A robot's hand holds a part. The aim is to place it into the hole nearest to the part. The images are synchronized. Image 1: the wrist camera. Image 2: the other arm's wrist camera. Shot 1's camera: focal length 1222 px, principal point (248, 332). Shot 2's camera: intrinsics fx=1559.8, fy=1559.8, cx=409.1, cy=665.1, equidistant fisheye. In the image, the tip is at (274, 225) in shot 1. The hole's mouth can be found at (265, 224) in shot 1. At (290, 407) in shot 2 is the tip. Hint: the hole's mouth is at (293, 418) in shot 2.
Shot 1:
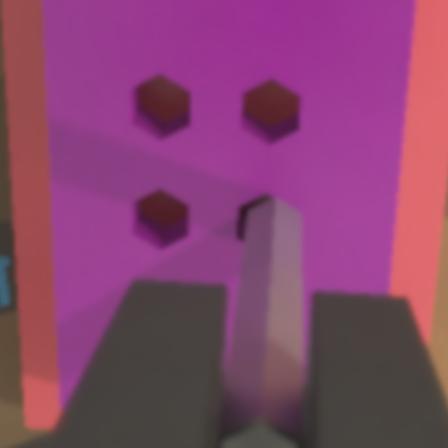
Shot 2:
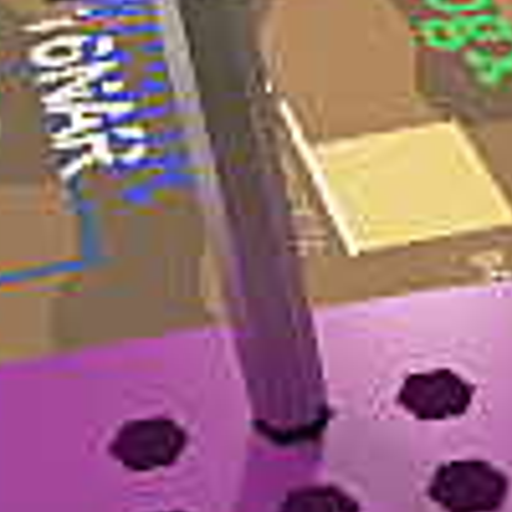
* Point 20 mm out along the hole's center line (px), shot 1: (259, 299)
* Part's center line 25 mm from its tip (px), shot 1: (269, 300)
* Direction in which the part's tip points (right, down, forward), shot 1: [0.04, -0.36, 0.93]
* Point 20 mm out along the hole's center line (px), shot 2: (278, 240)
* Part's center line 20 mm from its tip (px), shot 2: (252, 233)
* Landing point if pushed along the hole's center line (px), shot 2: (290, 410)
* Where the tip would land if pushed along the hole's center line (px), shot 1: (274, 224)
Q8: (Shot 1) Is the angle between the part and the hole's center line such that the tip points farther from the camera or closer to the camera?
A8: Farther
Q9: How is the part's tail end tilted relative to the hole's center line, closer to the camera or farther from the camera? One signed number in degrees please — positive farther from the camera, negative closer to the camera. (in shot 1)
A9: -5
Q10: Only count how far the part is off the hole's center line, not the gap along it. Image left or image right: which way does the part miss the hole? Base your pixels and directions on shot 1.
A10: Image right
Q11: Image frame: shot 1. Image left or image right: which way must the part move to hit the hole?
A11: Image left
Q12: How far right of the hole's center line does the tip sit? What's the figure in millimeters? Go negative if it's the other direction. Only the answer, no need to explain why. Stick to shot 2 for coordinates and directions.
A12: -0.2
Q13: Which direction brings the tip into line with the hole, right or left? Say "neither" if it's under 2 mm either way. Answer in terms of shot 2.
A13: neither
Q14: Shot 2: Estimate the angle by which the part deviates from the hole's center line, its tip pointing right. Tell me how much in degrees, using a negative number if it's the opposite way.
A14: 5
